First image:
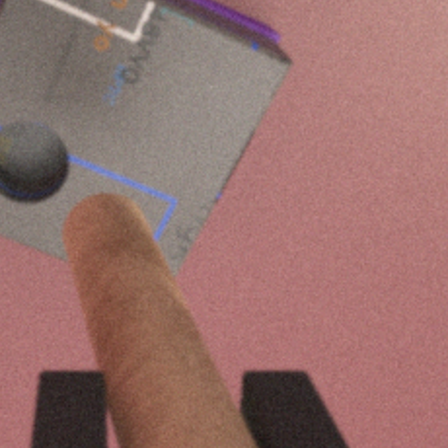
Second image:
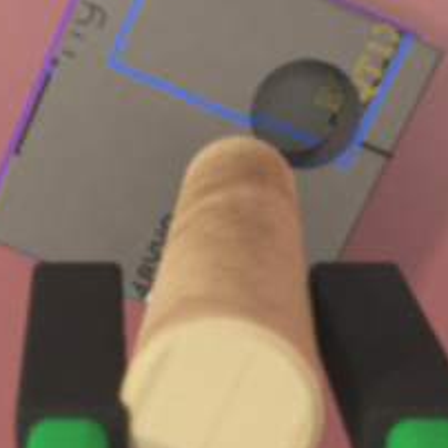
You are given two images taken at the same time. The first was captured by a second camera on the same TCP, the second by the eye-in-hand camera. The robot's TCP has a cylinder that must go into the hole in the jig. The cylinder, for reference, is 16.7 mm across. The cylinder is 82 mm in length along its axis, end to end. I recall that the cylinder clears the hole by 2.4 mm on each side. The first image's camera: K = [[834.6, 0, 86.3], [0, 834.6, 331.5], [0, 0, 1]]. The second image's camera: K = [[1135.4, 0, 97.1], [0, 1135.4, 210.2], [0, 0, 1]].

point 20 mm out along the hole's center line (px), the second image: [326, 134]
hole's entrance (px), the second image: [305, 115]
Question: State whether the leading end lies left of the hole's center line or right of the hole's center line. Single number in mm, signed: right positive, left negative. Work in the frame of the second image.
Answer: -18
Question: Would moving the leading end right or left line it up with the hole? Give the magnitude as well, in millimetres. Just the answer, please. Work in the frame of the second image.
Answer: right, 18 mm
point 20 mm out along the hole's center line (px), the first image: [21, 194]
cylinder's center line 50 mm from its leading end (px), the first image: [156, 372]
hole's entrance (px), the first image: [26, 163]
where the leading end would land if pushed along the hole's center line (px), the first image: [100, 150]
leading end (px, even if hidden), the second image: [239, 189]
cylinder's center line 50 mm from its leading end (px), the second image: [230, 293]
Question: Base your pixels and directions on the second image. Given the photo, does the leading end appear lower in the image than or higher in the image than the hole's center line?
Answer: lower
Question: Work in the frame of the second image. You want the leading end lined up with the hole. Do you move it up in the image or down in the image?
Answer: up
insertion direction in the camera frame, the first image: [0.00, -0.52, 0.85]
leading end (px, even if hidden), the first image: [103, 230]
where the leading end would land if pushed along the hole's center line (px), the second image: [209, 132]
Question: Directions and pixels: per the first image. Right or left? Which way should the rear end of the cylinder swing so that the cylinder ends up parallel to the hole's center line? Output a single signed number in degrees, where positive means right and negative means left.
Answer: -7.9
